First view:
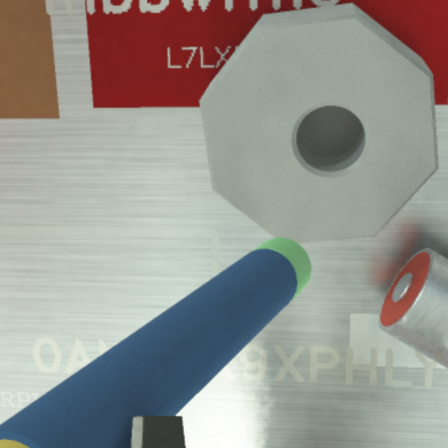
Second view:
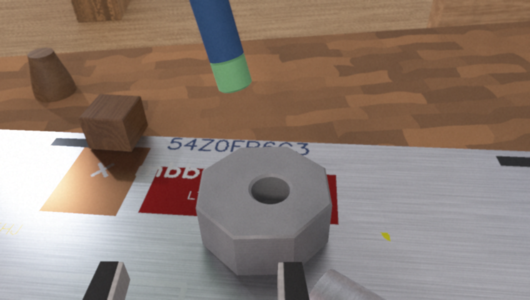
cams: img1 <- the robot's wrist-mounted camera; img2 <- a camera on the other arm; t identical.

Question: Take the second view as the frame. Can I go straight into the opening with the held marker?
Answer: Not yet. Tilt the held marker's tail end 13° to the right and 11° toward the viewer, pivoting on its leading end. Shift the held marker 1.40 cm to the right and 1.06 cm away from the viewer. Then slide it straight in.
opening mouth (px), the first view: (330, 140)
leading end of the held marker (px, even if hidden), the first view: (283, 265)
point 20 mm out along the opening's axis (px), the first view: (331, 158)
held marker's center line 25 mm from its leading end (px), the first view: (250, 293)
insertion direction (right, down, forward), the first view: [0.14, -0.31, 0.94]
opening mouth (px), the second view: (270, 188)
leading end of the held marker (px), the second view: (235, 87)
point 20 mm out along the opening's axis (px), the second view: (269, 160)
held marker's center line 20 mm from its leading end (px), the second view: (221, 41)
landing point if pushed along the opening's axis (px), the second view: (245, 203)
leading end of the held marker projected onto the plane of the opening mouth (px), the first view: (291, 178)
